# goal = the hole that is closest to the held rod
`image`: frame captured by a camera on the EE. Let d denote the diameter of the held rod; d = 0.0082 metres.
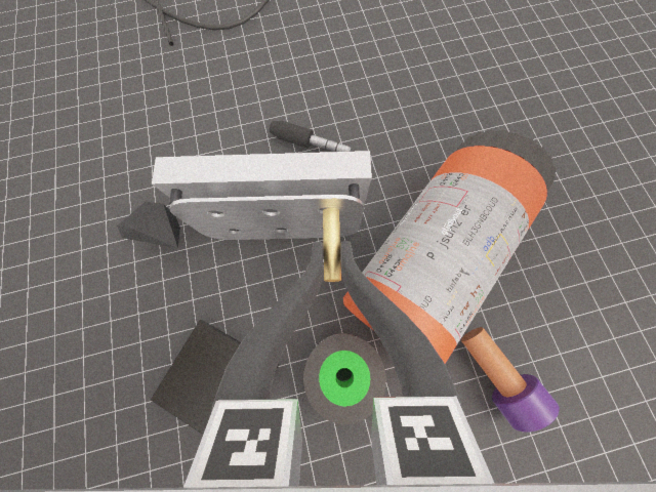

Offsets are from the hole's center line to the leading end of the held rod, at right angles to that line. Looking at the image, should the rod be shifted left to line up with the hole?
Yes
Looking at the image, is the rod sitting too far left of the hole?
No
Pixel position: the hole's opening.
[326, 211]
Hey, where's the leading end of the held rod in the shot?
[331, 211]
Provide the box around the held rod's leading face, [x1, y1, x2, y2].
[322, 207, 339, 214]
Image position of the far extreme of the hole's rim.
[326, 214]
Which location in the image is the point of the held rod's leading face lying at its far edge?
[331, 214]
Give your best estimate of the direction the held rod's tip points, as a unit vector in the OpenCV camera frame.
[-0.02, -0.96, 0.27]
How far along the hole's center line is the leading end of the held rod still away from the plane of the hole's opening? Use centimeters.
0.01 cm
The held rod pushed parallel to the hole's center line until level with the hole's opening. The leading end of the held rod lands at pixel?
[330, 210]
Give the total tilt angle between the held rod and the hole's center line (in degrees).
0°
